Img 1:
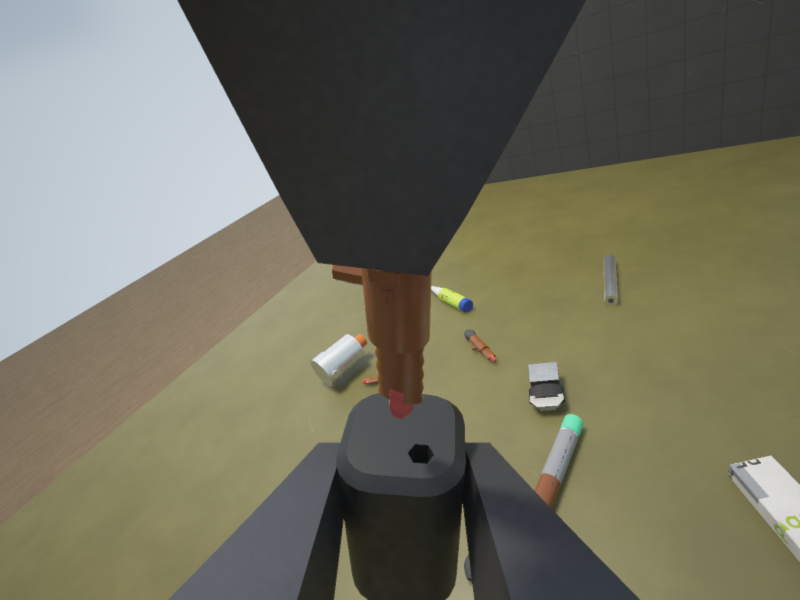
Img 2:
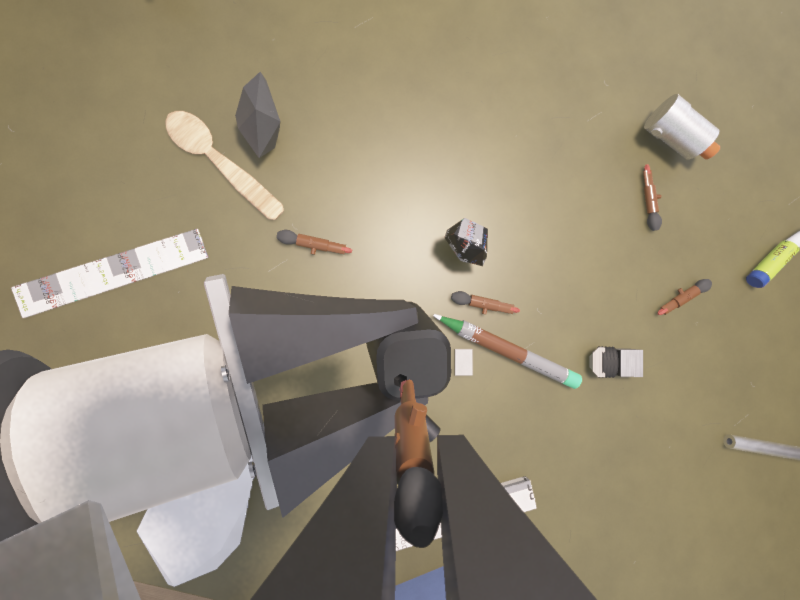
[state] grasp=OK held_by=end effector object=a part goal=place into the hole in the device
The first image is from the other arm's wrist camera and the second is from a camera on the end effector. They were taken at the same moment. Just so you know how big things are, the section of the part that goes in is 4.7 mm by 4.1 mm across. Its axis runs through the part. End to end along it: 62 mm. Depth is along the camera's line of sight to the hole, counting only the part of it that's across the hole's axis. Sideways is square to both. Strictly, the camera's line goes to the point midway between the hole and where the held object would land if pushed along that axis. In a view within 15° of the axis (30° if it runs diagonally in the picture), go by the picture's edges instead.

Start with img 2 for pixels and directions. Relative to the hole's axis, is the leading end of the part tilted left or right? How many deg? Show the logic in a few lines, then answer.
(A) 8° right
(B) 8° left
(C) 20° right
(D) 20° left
Leading end at [406, 383]
50 mm back along its center line: [416, 490]
If it were straight, that would be at [451, 483]
The difference has a component of 34.0 px left
At about 4.66 px/mm, that's 34.0 / 4.66 = 7.3 mm
Its back end leans asin(7.3 / 50) = 8° that way, so its leading end points right
Answer: A
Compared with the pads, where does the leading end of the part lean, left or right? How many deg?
3° left
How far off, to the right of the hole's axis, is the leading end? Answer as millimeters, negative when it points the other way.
1.4
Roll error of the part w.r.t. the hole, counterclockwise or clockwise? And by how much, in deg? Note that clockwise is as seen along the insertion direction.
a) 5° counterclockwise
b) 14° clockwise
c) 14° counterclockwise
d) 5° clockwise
b
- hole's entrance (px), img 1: [420, 453]
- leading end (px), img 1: [401, 414]
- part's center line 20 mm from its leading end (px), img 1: [398, 336]
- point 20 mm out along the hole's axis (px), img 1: [421, 375]
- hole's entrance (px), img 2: [400, 380]
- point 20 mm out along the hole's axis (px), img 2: [412, 408]
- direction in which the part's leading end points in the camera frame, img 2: [-0.04, -0.26, 0.96]
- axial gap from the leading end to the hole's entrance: 10.2 mm
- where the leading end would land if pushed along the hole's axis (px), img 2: [400, 370]
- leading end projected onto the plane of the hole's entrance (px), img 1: [402, 451]
